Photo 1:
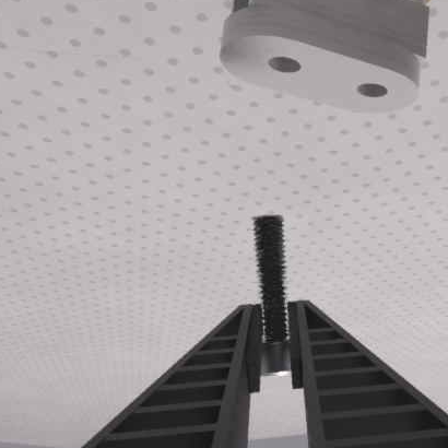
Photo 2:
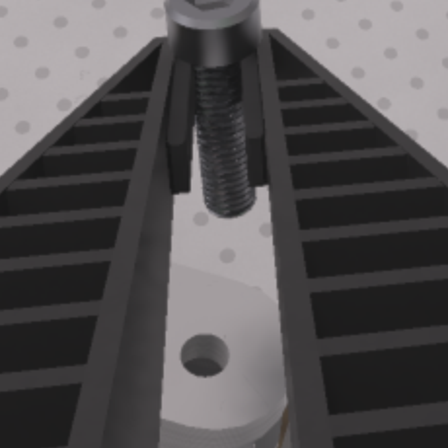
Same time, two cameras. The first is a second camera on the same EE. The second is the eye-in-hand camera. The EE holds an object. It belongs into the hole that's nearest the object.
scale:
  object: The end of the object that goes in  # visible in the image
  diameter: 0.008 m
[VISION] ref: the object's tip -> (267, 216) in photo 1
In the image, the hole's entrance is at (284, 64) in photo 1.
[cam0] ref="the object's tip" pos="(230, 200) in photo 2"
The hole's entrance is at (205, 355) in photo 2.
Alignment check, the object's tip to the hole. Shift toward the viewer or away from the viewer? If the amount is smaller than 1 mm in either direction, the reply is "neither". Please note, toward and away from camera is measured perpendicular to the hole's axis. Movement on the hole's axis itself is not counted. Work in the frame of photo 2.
Toward
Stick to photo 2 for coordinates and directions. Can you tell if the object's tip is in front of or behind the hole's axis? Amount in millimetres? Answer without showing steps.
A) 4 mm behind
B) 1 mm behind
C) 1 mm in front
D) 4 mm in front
B
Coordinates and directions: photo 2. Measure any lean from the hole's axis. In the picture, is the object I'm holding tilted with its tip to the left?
No
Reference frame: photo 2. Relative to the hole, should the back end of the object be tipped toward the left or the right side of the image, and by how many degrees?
Toward the right side, 10 degrees
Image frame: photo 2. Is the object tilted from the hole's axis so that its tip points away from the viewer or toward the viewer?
Toward
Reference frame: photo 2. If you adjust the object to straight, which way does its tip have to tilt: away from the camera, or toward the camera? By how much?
Away from the camera, 3 degrees
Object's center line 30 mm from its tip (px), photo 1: (276, 339)
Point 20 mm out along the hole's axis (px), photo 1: (276, 140)
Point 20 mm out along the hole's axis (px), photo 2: (216, 284)
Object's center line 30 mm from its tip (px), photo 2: (216, 43)
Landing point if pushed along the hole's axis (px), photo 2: (206, 348)
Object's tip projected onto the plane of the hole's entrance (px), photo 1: (283, 67)
